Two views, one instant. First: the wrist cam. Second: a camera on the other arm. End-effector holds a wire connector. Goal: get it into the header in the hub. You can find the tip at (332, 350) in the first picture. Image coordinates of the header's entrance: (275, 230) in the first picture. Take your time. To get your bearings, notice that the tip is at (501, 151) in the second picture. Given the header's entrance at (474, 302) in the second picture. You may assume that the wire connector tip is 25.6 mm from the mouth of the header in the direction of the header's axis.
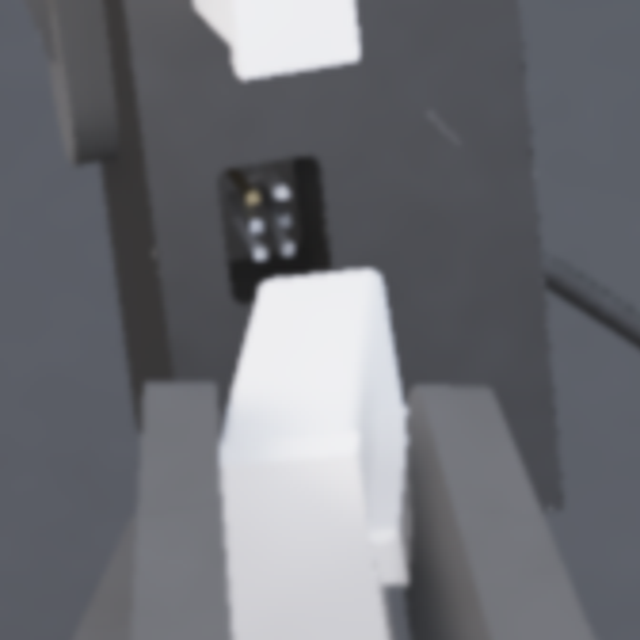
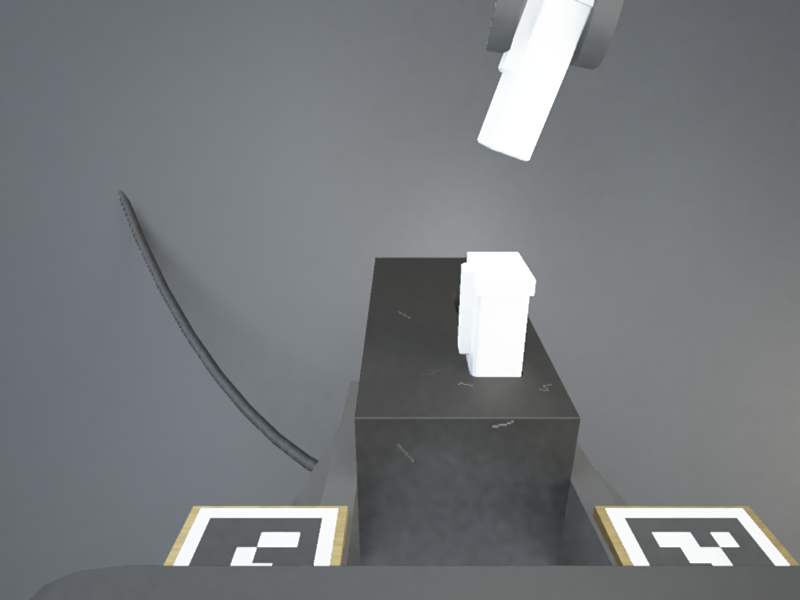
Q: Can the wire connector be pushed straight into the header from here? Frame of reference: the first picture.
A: Not yet. Tilt the wire connector's tail end 18 deg right and 4 deg up in the image, pivoting on its tip. Turn it 3 deg clockwise, as seen from its tail end. Move the wire connector 2.7 mm right and 1.0 mm down in the image. Then slide it straight in.
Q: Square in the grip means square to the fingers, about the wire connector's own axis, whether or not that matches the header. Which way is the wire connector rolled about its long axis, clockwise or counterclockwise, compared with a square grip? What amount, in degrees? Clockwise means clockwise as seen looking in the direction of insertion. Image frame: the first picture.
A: Counterclockwise, 11 deg
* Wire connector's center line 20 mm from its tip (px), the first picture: (300, 535)
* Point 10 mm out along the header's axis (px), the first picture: (311, 276)
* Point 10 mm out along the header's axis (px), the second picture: (477, 247)
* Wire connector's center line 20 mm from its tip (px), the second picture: (557, 10)
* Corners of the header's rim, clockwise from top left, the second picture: (451, 291), (490, 291), (499, 314), (456, 314)
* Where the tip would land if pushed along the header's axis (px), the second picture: (490, 305)
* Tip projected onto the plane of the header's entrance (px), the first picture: (236, 217)
